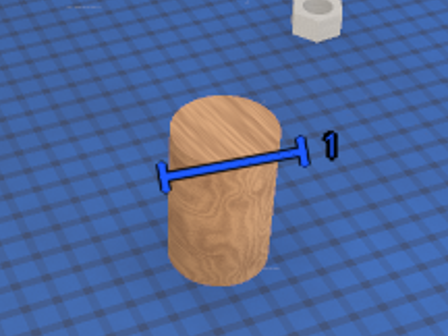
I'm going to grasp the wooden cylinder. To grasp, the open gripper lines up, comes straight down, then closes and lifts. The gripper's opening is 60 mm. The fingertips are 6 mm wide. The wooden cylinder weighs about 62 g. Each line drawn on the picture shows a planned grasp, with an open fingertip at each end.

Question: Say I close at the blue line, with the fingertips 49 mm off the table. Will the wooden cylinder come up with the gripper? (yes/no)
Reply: yes
